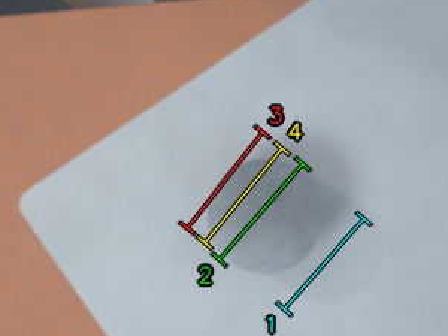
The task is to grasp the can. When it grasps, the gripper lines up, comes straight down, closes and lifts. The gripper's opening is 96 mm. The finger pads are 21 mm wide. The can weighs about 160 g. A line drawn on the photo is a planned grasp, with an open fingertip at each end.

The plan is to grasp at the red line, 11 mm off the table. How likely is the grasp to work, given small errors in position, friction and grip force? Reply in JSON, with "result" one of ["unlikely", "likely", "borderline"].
{"result": "unlikely"}
